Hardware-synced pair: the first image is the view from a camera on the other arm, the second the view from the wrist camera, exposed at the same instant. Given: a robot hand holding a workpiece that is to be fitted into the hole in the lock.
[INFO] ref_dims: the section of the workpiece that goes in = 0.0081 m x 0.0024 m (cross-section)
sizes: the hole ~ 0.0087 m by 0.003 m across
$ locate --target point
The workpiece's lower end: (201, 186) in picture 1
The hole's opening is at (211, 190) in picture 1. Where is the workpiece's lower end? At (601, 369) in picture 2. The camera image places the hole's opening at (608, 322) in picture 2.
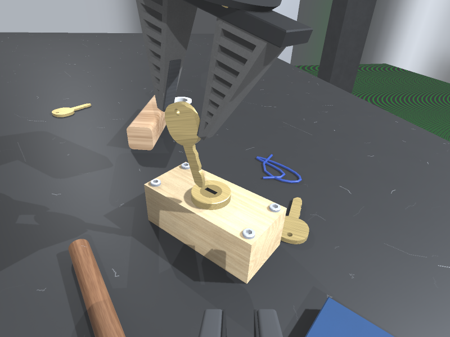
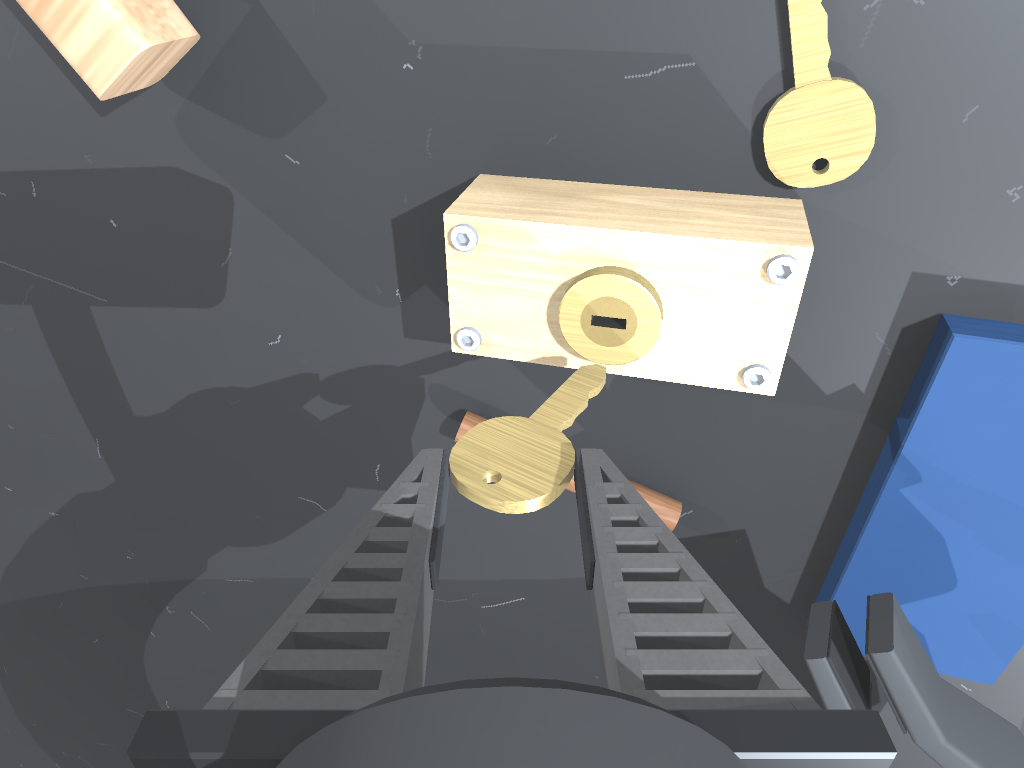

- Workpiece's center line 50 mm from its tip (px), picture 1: (177, 105)
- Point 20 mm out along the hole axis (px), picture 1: (211, 164)
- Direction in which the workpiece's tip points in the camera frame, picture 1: [0.24, 0.91, 0.35]
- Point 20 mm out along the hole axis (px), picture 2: (596, 365)
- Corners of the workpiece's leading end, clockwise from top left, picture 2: (596, 363), (605, 366), (605, 374), (596, 371)
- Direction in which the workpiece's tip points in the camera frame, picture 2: [0.55, -0.50, 0.66]
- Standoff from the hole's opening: 8 mm
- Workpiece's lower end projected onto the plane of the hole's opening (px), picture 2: (605, 352)
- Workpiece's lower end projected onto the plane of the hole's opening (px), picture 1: (201, 197)

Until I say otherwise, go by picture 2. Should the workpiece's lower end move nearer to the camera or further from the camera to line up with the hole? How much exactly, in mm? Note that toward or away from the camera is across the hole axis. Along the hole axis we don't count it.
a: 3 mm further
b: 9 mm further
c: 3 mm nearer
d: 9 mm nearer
d

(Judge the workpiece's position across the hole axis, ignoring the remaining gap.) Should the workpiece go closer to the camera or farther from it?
Closer

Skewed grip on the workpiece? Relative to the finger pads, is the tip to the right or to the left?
Right

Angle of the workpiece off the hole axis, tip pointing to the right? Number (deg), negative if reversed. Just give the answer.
18.6

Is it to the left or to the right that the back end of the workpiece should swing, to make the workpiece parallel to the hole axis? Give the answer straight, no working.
Right

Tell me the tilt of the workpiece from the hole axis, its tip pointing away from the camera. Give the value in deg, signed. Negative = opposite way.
-5.0

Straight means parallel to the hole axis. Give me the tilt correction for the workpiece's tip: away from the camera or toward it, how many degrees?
Away from the camera, 5.0°

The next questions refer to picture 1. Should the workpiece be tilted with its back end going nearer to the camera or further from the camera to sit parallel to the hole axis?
Nearer

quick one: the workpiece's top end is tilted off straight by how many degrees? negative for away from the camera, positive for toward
-11.2°

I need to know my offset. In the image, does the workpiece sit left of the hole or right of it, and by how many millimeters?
Left of it, 6 mm

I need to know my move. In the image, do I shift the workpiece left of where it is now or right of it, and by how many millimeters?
Right of it, 6 mm
